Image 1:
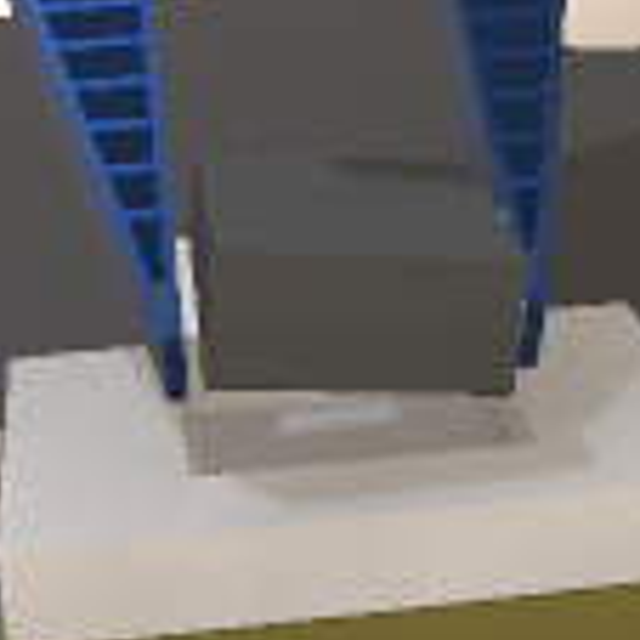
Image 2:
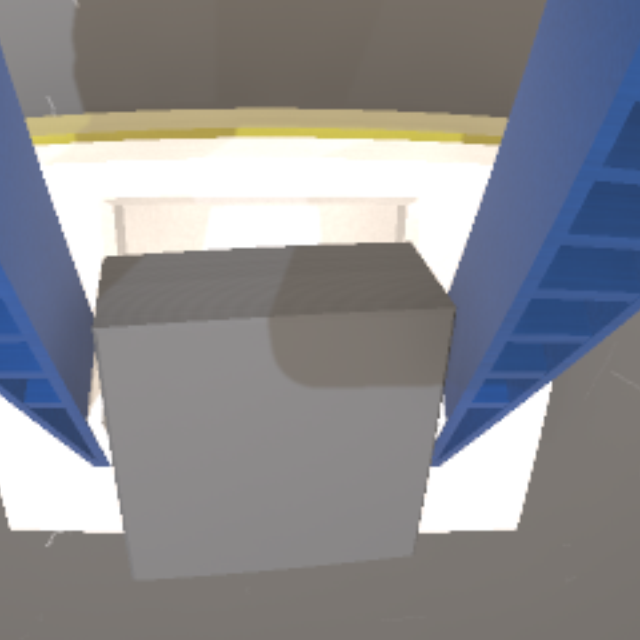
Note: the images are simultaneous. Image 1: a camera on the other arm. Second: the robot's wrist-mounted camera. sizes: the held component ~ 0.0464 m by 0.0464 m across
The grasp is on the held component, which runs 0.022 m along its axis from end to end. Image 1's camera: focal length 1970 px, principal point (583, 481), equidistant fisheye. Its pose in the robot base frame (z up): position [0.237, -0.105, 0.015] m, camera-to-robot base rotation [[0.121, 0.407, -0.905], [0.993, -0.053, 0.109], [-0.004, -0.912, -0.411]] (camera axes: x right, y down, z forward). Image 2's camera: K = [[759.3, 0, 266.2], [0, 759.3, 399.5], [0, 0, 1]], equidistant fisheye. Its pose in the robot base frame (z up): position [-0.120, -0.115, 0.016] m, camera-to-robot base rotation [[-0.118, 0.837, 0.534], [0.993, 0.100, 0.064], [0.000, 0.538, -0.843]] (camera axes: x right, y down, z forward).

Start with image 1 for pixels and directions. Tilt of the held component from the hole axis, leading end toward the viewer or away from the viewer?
away
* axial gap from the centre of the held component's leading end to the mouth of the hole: 0.011 m

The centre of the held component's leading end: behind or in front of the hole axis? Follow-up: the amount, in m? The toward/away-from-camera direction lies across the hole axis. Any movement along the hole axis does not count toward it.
in front, 0.001 m

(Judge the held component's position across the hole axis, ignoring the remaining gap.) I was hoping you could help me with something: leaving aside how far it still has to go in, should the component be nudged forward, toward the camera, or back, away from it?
back
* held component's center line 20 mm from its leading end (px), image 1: (351, 215)
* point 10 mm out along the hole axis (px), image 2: (259, 368)

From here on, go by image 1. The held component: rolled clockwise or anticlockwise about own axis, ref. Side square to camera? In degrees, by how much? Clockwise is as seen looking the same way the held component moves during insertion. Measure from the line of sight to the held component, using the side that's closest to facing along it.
anticlockwise, 9°
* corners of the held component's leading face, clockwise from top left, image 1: (191, 280), (455, 287), (508, 395), (208, 390)
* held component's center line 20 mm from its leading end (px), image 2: (276, 452)
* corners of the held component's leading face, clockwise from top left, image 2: (107, 258), (405, 244), (380, 468), (136, 487)
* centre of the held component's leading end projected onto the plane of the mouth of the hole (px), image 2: (260, 344)
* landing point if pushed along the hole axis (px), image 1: (344, 398)

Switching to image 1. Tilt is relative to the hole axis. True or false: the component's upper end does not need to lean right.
true
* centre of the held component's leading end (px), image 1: (341, 334)
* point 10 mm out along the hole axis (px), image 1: (340, 337)
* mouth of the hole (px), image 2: (260, 339)
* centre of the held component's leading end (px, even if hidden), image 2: (259, 375)
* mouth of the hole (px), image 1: (343, 396)

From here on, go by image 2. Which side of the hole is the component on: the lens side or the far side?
the far side
